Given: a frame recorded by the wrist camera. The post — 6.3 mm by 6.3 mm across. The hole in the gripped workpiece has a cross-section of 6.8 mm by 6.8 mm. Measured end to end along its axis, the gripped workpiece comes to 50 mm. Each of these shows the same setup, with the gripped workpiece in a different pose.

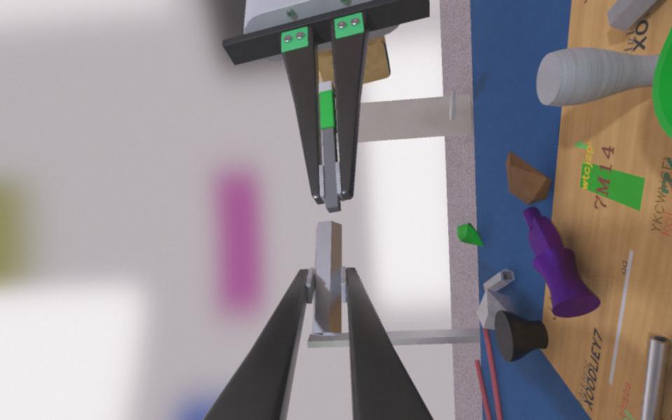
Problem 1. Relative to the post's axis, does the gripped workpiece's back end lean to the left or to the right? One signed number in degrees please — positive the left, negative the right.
+4
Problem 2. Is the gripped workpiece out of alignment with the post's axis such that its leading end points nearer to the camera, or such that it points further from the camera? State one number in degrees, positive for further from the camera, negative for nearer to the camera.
-1

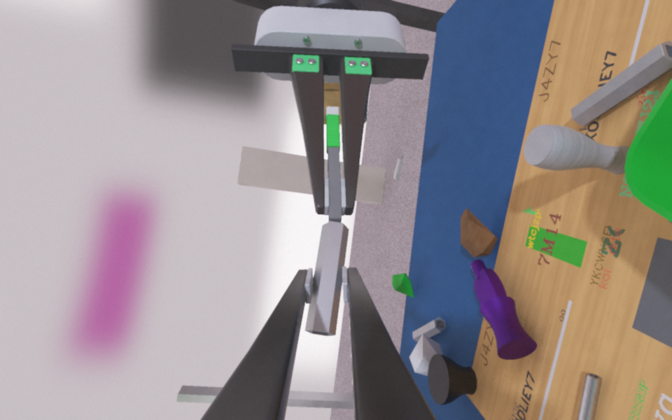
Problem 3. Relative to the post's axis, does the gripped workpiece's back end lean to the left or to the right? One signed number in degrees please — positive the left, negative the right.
+9
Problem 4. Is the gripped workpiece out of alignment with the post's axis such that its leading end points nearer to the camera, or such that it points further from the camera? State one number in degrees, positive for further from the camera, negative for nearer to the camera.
-7

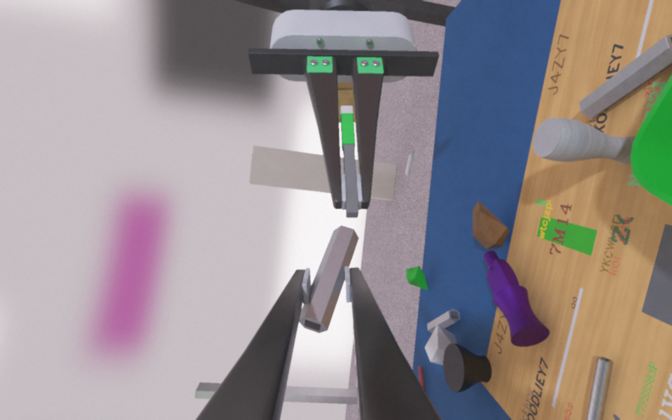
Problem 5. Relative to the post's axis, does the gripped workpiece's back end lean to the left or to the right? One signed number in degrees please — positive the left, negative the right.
+18
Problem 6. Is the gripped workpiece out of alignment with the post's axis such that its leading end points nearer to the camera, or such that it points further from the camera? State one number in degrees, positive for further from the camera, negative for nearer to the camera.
+9

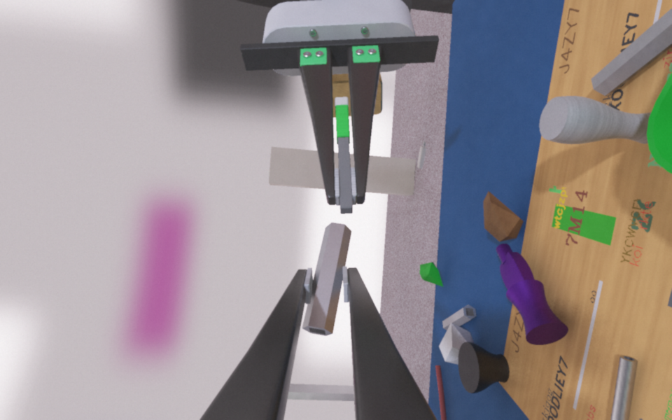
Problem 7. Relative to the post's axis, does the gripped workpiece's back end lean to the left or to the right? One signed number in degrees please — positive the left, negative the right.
+12
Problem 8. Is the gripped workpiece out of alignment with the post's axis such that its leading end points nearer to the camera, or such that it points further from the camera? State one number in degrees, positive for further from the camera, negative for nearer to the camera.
-1

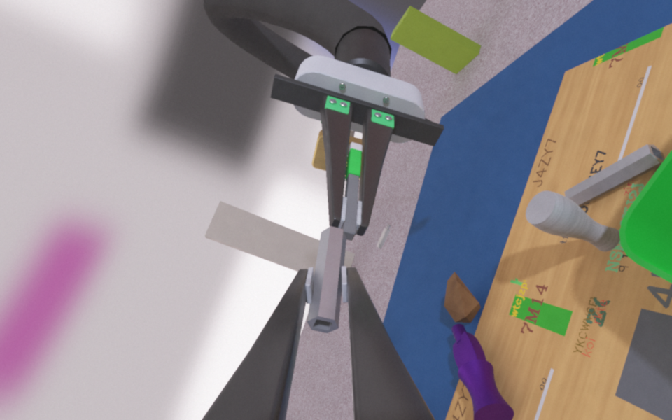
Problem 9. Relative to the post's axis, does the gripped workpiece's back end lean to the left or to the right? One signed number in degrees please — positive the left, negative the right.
0
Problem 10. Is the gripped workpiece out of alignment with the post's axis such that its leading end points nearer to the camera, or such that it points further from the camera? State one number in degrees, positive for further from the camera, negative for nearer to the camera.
0
